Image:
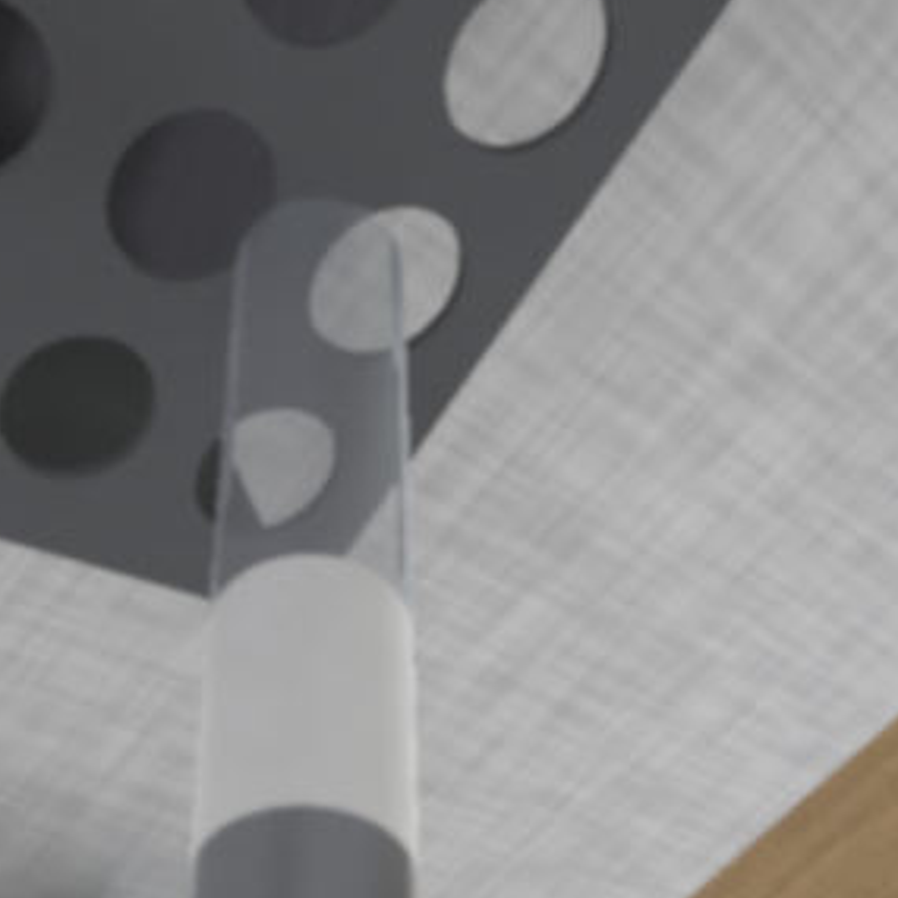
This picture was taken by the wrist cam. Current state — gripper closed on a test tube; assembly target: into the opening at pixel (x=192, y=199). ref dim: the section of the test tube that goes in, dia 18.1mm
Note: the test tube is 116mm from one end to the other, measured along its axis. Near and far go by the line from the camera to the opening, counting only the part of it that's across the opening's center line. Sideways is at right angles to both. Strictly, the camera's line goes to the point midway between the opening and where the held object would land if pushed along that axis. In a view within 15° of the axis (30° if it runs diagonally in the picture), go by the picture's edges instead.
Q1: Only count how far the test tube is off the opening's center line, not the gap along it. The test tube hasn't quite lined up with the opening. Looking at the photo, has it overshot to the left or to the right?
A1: It has overshot to the right.
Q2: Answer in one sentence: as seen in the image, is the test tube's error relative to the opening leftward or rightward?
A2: Its error is rightward.
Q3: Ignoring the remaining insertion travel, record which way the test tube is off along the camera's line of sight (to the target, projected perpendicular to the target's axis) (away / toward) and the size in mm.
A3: Away, 7.6 mm
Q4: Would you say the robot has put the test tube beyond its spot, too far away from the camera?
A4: Yes
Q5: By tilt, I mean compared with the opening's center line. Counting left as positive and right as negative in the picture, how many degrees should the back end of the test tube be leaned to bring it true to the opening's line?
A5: -17°
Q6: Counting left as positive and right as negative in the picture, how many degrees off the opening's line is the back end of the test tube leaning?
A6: 17°
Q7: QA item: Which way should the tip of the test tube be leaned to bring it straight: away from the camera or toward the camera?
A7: The tip should be leaned 10° toward the camera.
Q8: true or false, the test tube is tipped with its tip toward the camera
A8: false
